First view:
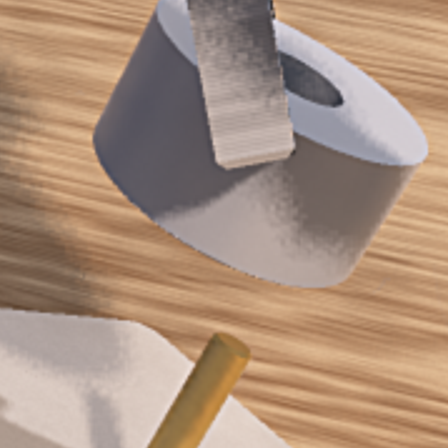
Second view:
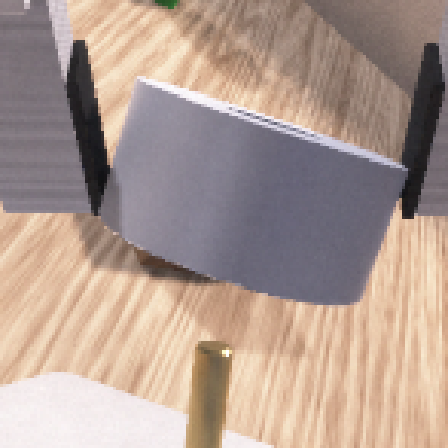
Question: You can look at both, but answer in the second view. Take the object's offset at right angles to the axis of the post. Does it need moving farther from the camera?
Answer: Yes.
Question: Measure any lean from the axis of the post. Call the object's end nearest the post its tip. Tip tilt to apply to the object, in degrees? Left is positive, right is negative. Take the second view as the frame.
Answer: -11°
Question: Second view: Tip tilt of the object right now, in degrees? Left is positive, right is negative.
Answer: +11°
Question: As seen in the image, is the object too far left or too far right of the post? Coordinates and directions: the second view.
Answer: Too far right
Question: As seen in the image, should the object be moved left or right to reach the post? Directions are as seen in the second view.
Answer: Left
